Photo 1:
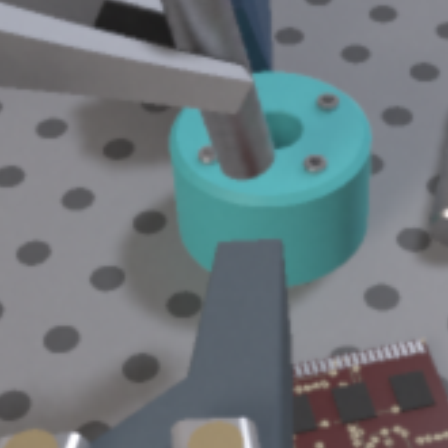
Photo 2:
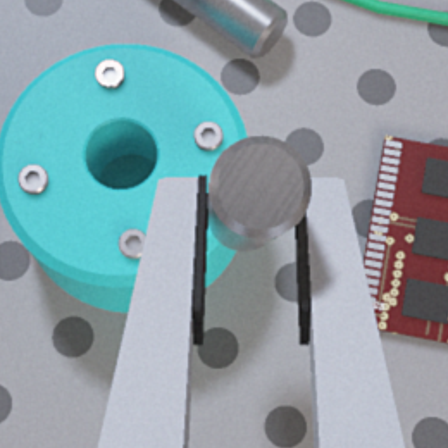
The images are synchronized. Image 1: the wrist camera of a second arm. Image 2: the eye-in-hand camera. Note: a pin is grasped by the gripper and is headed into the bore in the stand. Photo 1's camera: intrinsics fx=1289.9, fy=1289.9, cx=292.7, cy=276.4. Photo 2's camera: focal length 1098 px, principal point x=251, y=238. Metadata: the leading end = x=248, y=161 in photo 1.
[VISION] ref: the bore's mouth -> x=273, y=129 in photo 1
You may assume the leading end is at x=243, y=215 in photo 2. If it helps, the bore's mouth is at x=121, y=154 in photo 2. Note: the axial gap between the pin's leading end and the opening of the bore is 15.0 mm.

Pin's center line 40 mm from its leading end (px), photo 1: x=205, y=31
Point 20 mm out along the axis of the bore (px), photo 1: x=271, y=65
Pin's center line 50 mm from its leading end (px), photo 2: x=256, y=193
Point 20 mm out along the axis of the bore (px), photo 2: x=110, y=119
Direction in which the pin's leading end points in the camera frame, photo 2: [-0.04, 0.04, 1.00]
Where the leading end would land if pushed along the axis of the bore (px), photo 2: x=242, y=235
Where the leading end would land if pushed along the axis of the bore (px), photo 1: x=250, y=209
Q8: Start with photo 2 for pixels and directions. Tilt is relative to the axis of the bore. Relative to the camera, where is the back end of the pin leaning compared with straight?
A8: Toward the camera
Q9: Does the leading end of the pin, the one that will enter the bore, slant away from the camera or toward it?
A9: away
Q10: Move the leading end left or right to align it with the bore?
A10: Left
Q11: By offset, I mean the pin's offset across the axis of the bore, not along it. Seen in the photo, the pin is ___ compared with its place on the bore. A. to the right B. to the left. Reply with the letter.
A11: A
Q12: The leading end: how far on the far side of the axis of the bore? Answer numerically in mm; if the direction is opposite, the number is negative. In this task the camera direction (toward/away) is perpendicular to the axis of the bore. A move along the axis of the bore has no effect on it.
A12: -20.3
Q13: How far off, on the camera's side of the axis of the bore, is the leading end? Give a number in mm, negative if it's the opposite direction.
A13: 20.3
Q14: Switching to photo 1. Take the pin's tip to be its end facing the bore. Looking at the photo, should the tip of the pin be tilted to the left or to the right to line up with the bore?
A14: To the left.
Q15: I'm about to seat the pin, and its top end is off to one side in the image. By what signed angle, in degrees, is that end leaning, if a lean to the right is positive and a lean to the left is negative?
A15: -10°
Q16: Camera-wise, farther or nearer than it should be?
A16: Nearer
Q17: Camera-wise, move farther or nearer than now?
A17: Farther
